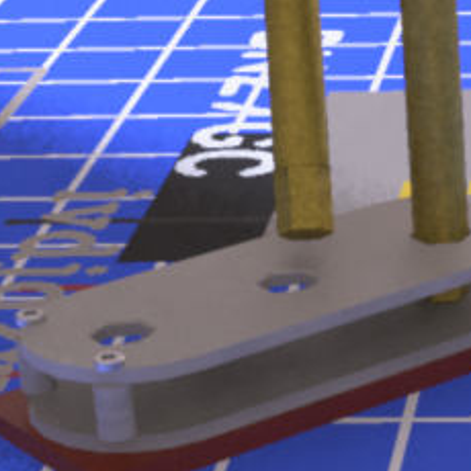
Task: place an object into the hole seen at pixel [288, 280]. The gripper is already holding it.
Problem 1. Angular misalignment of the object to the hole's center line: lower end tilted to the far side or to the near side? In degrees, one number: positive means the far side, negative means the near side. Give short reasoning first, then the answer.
If it were straight, the object would be seen about 70° from end-on
It's seen about 101° from end-on
Its upper end leans 101 - 70 = 31° to the far side, so its lower end points to the near side
Final answer: -31
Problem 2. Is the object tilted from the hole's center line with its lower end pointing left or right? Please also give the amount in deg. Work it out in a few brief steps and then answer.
Lower end at (306, 236)
30 mm back along its center line: (293, 39)
If it were straight, that would be at (291, 39)
The difference has a component of 3.5 px right
At about 6.87 px/mm, that's 3.5 / 6.87 = 0.5 mm
Its upper end leans asin(0.5 / 30) = 1° that way, so its lower end points left
Final answer: 1° left
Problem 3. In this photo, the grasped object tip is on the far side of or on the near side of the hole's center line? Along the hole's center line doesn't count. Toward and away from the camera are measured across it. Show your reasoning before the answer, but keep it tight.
Lower end at (306, 236), hole at (288, 280)
Gap along the axis ≈ 2.8 mm
Pushed straight in, it lands at (307, 254)
Its miss has a component of 25.1 px to the far side
Scale that way ≈ 2.43 px/mm
Offset = 25.1 / 2.43 = 10.3 mm
Final answer: far side
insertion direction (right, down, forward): [0.03, 0.92, 0.39]
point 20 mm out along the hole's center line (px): (277, 148)
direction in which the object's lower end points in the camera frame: [0.07, 0.99, -0.13]
